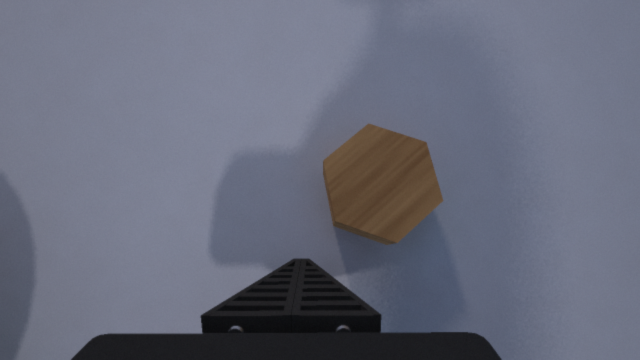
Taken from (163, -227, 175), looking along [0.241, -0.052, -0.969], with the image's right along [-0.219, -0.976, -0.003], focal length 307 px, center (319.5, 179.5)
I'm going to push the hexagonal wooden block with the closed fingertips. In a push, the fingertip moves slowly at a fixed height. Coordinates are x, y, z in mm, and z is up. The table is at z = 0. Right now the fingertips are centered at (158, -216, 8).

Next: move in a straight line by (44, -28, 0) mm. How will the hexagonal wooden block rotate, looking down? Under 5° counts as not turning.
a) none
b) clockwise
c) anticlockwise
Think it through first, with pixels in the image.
The push goes from (301, 274) to (335, 182).
In the image, it goes mostly up.
The center of mass is at (377, 185).
The push's line passes left of the center of mass.
Pushing up, left of the center of mass, turns it clockwise.
Answer: b

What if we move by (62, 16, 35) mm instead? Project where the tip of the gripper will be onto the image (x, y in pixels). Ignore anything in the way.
(236, 147)

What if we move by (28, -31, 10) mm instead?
(347, 207)

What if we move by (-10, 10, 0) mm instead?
(287, 298)

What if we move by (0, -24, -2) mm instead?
(346, 263)
